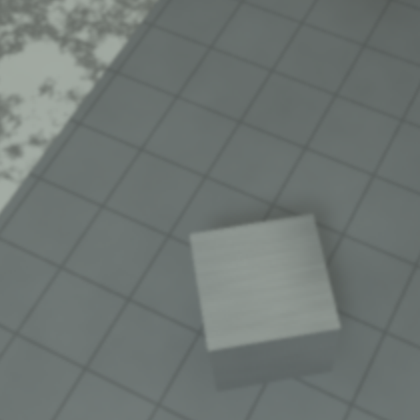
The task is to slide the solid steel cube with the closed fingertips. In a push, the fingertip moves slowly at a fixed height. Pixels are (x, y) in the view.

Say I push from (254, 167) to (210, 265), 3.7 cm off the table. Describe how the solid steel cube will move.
It slides, and turns counterclockwise by about 20° (seen from above).
